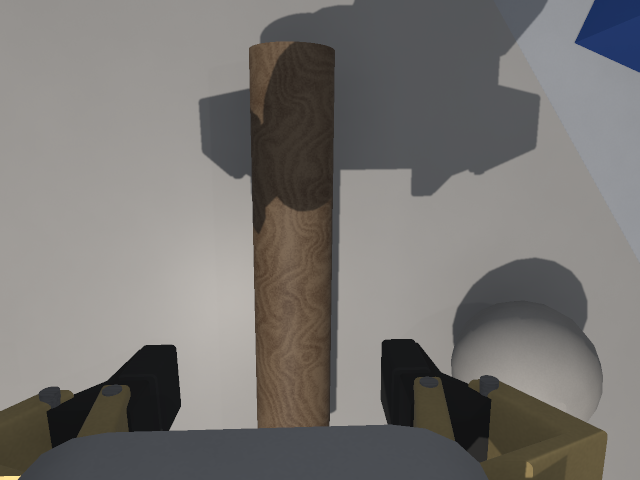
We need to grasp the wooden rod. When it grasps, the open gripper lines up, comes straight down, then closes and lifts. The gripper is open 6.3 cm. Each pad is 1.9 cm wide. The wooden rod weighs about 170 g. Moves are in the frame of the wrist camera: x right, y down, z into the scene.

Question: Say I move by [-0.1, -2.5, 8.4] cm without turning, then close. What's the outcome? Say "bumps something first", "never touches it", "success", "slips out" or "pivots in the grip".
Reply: slips out

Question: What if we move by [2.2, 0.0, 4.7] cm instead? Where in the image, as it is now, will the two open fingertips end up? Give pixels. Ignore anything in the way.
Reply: [267, 342] and [419, 339]

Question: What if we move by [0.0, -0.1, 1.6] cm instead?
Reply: [193, 360] and [374, 356]
